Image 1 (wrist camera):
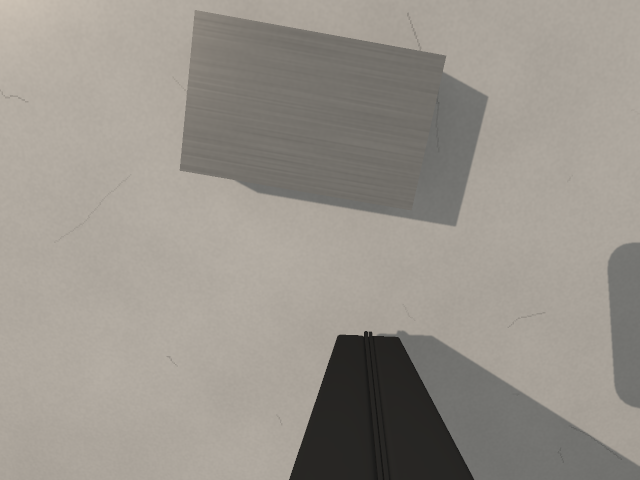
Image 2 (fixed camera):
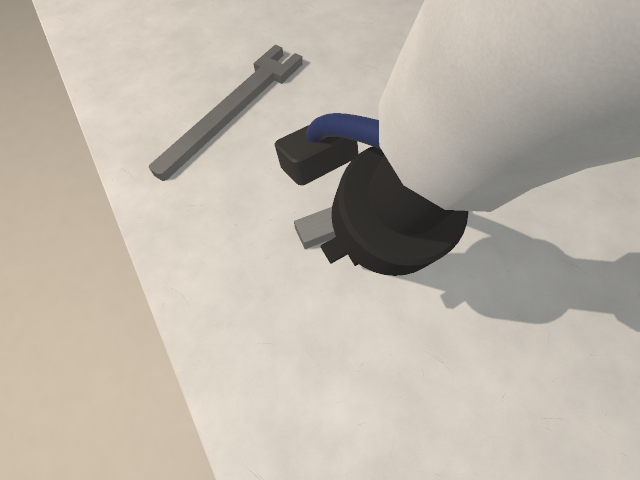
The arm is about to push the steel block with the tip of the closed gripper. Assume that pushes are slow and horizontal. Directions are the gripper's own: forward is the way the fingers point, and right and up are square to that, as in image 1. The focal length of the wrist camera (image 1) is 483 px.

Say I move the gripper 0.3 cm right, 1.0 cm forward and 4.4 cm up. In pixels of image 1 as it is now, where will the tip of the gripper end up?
(396, 128)

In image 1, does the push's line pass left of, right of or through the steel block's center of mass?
Right of it

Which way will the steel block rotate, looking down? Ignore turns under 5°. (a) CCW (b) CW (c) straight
a
